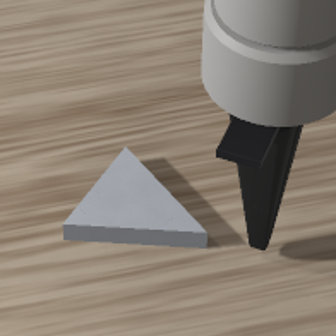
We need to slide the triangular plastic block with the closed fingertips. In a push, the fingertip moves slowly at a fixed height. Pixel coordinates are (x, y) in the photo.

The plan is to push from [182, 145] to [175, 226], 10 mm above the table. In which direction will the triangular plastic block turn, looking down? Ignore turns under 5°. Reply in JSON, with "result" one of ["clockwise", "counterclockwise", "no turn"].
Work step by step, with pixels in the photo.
In the photo, it goes mostly down.
The center of mass is at [131, 208].
The push's line passes right of the center of mass.
Pushing down, right of the center of mass, turns it clockwise.
Answer: {"result": "clockwise"}
